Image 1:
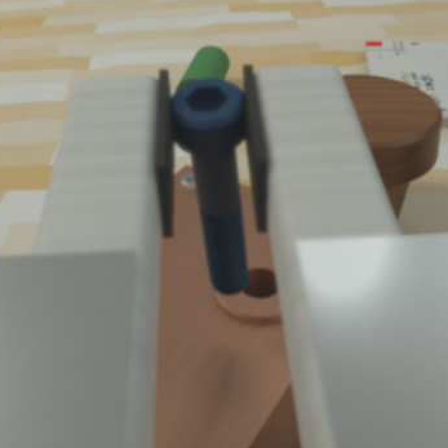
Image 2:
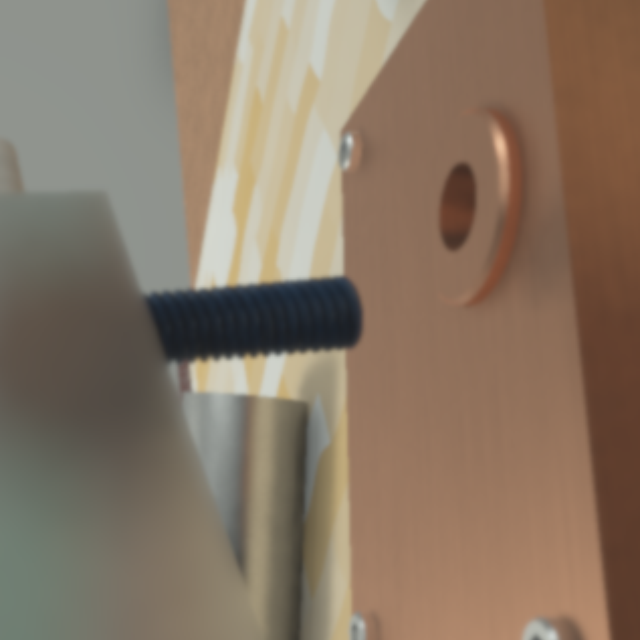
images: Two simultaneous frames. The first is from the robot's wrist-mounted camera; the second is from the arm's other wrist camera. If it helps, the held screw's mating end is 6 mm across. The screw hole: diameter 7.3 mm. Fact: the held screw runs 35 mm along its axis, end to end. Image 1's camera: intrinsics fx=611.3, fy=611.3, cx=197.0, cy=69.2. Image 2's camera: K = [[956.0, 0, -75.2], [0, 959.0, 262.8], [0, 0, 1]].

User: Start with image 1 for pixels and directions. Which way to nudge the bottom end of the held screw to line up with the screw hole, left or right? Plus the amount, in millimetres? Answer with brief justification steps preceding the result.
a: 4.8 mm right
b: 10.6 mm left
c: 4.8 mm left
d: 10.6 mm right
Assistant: Tip at [229, 279], screw hole at [259, 282]
Gap along the axis ≈ 8.8 mm
Pushed straight in, it lands at [231, 322]
Its miss has a component of 29.4 px left
Scale that way ≈ 6.12 px/mm
Offset = 29.4 / 6.12 = 4.8 mm
=> a
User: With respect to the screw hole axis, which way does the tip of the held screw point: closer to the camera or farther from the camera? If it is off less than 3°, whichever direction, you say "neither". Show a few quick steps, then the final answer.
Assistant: Tip at [229, 279]
30 mm back along its center line: [210, 133]
If it were straight, that would be at [221, 104]
The difference has a component of 24.2 px closer to the camera
At about 3.8 px/mm, that's 24.2 / 3.8 = 6.4 mm
Its tail end leans asin(6.4 / 30) = 12° that way, so its tip points farther from the camera
=> farther
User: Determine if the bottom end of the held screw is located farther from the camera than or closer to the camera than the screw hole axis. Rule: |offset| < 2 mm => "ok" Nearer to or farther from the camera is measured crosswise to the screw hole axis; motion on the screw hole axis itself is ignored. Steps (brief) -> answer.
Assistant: Image 1: tip at [229, 279], screw hole at [259, 282]
Image 2: tip at [347, 312], screw hole at [457, 206]
Let g be the gap along the axis, d the offset away from image 1's camera, and s the offset to the right in image 1
s ≈ -4.8 mm
In image 1 it looks 0.4 mm out along the axis: 0.73 g + 0.69 d + 0.02 s = 0.4
In image 2 it looks 6.6 mm out along the axis: 0.94 g + 0.3 d - 0.19 s = 6.6
Solving: g = 8.8 mm, d = -8.6 mm
=> closer
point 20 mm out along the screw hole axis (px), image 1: [257, 184]
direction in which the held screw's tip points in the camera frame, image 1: [0.11, 0.80, 0.59]
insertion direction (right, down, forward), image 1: [0.06, 0.91, 0.41]
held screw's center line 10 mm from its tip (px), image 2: [219, 323]
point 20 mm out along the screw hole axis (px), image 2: [201, 190]
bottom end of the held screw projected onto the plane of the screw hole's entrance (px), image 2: [468, 321]
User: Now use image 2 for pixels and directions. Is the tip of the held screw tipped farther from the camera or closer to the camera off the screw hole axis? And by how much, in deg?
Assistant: farther, 9°
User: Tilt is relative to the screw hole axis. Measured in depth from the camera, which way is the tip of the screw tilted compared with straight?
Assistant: Away from the camera
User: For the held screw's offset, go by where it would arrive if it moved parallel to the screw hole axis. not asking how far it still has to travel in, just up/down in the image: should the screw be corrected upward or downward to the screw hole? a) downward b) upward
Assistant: b
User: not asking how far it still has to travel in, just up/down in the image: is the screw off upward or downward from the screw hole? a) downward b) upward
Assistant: a
